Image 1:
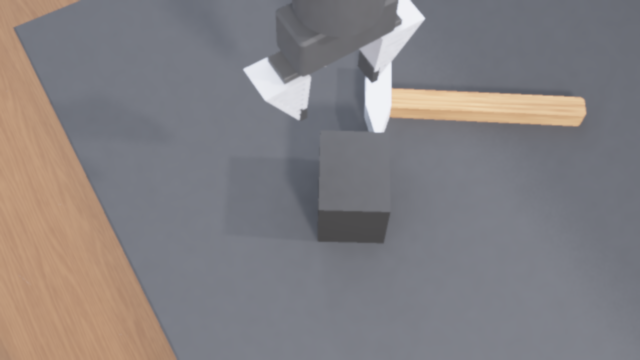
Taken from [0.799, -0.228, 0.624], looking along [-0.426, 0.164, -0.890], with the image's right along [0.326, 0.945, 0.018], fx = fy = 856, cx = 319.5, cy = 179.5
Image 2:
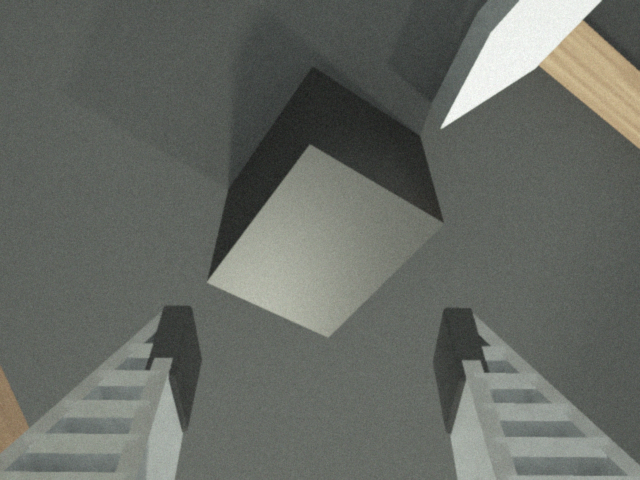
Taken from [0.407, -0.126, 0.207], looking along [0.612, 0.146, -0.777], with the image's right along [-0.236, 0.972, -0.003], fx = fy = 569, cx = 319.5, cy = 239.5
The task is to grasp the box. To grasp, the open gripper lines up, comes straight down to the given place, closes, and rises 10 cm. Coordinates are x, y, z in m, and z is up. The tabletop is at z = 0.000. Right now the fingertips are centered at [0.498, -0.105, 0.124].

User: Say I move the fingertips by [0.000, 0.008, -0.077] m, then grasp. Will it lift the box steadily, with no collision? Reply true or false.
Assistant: false

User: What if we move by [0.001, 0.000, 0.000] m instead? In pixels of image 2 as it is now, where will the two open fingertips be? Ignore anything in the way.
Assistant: [198, 338] and [436, 340]

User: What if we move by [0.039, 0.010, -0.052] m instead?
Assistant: [241, 296] and [397, 297]
